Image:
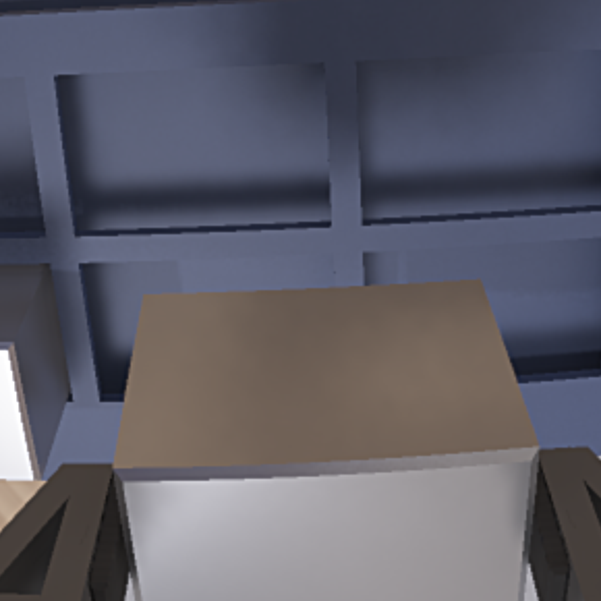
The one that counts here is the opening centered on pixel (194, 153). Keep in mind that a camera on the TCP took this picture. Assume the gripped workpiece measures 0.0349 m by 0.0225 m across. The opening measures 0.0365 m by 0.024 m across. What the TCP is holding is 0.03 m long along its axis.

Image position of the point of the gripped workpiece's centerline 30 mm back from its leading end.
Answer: [330, 564]
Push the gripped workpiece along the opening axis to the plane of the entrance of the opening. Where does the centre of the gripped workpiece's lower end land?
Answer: [312, 222]
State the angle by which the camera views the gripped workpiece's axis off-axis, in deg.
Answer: 34.2°
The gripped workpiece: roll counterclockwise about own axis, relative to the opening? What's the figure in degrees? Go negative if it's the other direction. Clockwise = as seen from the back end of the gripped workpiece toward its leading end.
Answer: -1.0
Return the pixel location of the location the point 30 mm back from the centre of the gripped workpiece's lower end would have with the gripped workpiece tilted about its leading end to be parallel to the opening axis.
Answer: [320, 558]
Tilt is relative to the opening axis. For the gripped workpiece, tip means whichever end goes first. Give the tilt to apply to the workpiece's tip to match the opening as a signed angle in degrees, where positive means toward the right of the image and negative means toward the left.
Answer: +2.0°
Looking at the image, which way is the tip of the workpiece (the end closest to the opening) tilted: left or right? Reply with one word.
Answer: left
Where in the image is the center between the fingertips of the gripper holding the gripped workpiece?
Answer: [326, 487]
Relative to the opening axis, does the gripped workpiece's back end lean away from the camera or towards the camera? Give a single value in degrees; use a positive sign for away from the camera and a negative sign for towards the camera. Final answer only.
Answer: +1.4
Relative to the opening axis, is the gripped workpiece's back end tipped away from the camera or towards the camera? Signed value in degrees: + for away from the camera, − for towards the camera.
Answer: +1.4
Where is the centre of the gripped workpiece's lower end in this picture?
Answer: [315, 373]
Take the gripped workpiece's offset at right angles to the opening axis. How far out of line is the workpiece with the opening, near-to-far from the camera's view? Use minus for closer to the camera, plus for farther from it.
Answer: +8.5 mm
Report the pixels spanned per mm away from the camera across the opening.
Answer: 6.8
